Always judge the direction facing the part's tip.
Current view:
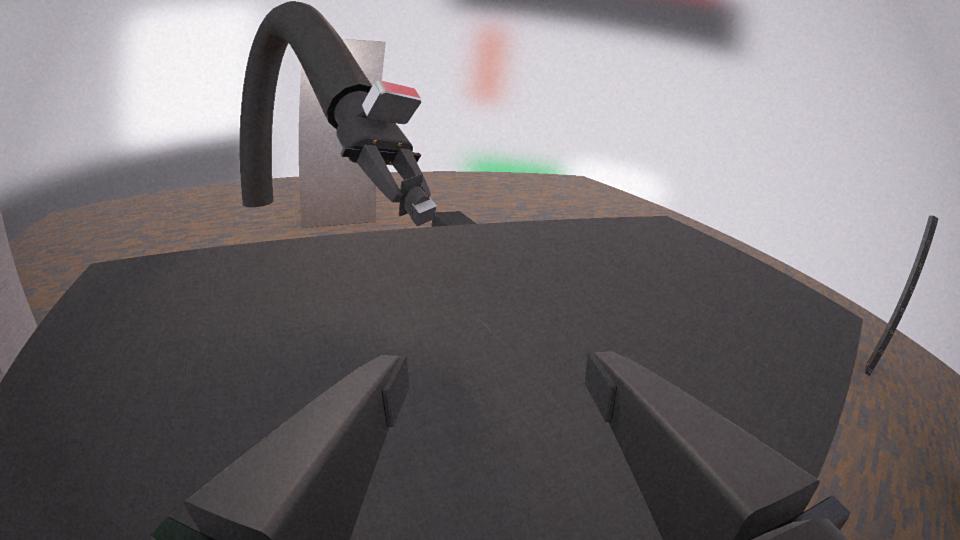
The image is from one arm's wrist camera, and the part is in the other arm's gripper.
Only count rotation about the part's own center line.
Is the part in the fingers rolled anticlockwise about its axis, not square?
yes
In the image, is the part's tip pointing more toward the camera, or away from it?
toward
